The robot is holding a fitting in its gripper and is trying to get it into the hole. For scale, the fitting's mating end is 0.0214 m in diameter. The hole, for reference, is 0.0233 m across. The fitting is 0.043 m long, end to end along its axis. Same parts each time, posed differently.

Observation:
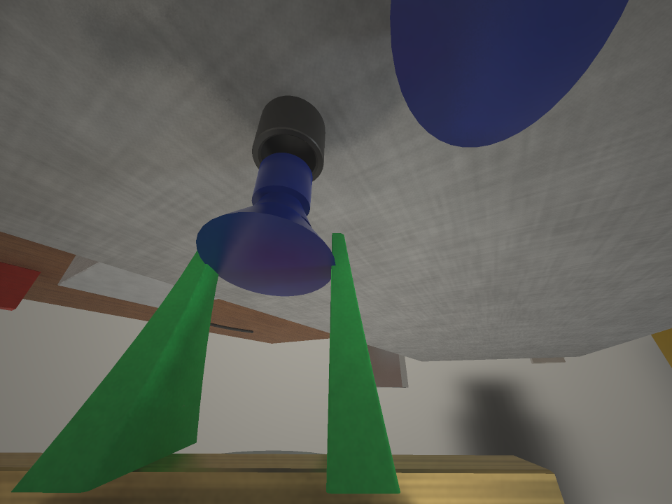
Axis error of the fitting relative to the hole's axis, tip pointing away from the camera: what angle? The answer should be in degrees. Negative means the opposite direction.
0
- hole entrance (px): (288, 161)
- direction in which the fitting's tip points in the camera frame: [0.01, -0.87, 0.49]

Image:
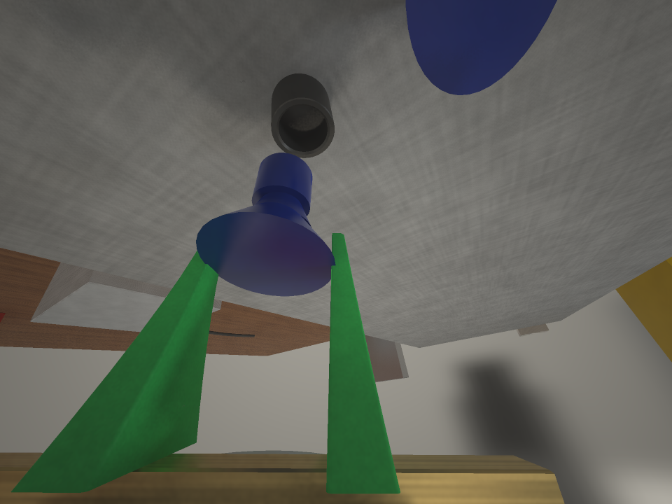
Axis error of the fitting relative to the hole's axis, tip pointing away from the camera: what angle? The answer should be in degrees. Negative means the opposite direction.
-2
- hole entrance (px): (303, 131)
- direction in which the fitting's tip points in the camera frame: [0.01, -0.87, 0.49]

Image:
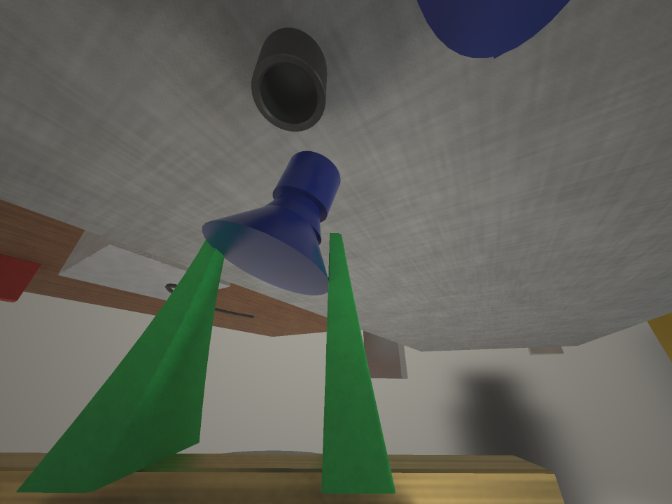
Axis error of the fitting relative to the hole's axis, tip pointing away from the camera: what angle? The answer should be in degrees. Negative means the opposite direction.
-8
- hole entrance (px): (289, 98)
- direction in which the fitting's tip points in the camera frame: [0.31, -0.87, 0.39]
